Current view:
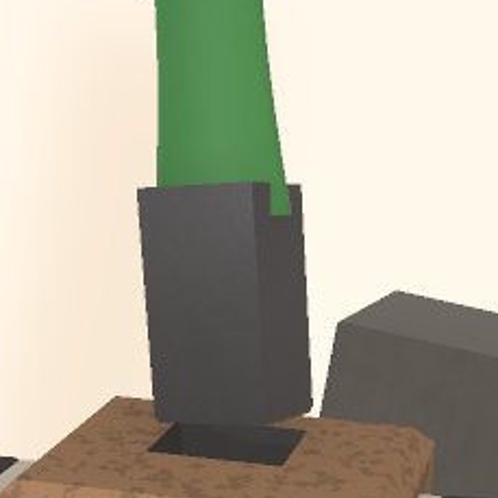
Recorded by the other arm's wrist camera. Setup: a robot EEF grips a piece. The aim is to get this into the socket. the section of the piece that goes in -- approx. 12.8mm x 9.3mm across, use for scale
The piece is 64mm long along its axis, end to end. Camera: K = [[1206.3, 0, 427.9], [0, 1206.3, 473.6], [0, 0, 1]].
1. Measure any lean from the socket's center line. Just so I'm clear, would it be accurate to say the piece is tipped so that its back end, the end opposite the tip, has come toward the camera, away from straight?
No
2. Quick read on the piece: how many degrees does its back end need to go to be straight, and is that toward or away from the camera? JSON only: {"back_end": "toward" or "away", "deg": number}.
{"back_end": "toward", "deg": 12}
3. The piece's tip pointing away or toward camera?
toward
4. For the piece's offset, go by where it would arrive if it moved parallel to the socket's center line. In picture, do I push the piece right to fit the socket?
No
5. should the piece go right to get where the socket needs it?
no
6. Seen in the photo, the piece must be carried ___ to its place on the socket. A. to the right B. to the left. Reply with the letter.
B
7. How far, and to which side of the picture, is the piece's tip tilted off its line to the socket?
3° to the right
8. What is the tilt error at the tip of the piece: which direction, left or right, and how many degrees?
Right, 3°
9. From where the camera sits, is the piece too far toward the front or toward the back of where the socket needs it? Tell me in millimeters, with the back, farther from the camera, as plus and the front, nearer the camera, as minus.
+1.8 mm
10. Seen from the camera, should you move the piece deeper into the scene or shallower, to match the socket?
Shallower
